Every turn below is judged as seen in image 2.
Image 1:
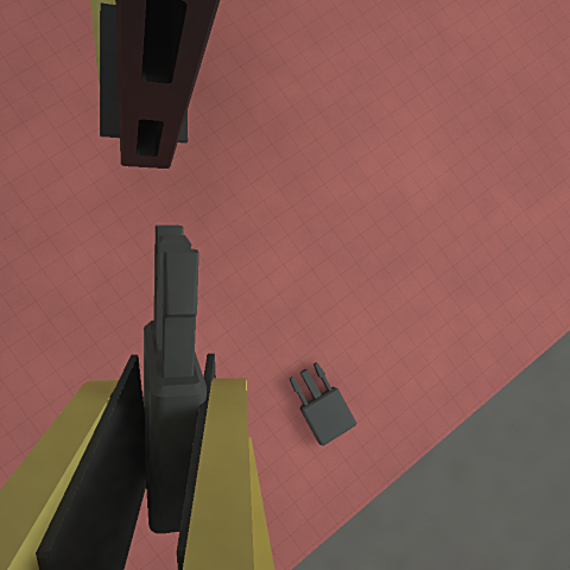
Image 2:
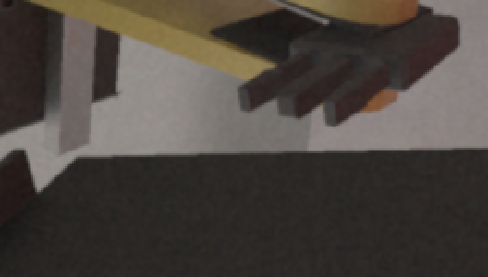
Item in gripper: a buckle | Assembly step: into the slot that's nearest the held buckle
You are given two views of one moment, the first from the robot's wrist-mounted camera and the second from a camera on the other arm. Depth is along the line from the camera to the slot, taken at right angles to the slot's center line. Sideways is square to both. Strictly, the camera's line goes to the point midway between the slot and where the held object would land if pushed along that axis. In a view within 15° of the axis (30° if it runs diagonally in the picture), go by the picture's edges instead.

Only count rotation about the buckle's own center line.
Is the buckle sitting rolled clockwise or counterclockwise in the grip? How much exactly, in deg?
14° counterclockwise
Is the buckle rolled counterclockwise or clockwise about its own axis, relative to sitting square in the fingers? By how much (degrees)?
14° counterclockwise
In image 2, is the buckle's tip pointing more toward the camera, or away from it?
Toward
